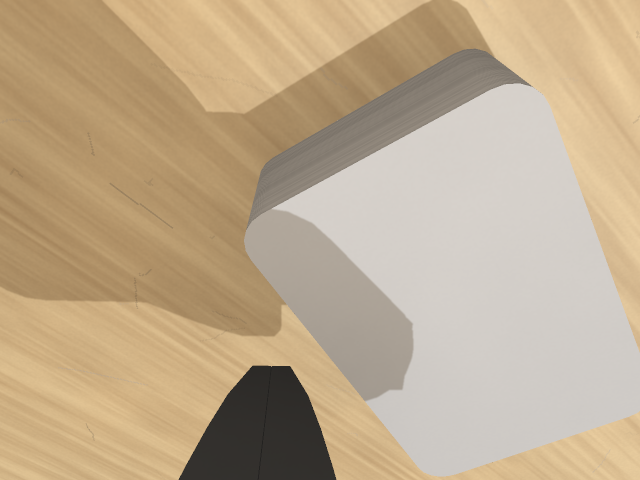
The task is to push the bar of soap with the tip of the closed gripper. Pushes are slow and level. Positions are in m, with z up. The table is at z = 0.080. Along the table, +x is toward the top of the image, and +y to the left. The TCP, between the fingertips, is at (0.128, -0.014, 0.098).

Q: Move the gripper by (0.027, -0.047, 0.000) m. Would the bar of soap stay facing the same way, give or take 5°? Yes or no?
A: Yes

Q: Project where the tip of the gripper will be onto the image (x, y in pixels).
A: (475, 299)

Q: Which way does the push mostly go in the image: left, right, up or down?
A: right

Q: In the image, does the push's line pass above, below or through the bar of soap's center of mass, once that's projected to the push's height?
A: Through it

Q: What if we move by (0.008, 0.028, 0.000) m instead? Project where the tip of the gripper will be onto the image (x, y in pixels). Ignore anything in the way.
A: (157, 358)

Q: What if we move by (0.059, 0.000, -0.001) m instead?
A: (258, 167)
